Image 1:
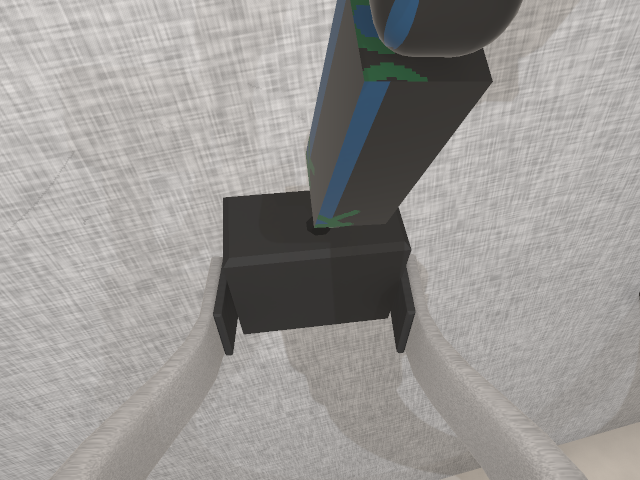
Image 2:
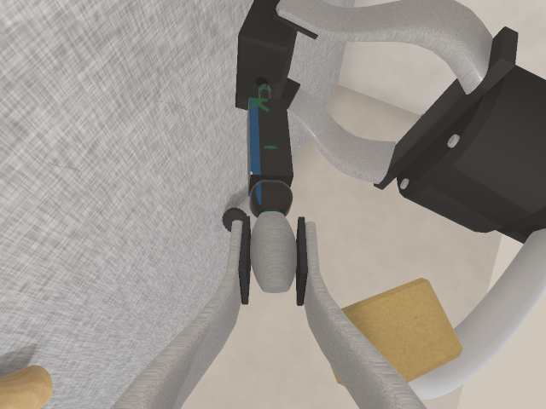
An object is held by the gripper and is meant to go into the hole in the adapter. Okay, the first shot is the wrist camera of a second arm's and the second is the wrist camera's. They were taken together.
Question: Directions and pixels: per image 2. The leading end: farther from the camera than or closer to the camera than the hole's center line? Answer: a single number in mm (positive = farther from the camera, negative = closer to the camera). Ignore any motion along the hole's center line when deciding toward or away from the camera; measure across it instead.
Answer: -3
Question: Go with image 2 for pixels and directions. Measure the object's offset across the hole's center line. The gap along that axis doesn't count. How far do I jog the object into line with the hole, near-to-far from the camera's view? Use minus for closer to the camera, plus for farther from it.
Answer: +3 mm
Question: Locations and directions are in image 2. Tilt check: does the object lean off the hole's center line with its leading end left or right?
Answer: Left
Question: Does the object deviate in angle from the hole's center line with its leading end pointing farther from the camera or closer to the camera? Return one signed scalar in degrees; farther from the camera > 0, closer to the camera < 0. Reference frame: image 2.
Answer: 8
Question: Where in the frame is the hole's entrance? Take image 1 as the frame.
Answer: [318, 225]
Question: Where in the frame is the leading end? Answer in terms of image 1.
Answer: [332, 217]
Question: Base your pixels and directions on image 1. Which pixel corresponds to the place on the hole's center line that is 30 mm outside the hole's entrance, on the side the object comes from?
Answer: [322, 104]
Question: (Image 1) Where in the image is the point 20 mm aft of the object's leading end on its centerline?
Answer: [354, 167]
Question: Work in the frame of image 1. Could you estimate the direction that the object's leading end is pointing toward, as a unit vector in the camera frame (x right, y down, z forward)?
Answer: [-0.14, 0.34, 0.93]
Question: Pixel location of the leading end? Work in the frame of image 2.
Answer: [264, 88]
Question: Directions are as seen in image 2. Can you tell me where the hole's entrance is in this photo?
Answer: [261, 82]
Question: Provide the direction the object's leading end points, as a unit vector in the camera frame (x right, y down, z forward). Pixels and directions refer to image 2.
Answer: [-0.05, -0.84, 0.54]
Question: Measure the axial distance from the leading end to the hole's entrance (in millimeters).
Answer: 5
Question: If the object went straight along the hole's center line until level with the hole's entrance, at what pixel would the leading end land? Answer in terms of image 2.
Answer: [267, 79]
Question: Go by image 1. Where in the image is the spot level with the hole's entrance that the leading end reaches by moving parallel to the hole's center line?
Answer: [331, 233]
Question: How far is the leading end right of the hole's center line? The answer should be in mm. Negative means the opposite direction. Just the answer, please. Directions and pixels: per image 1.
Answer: 3
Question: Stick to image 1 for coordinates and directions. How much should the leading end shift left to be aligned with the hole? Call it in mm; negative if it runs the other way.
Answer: 3
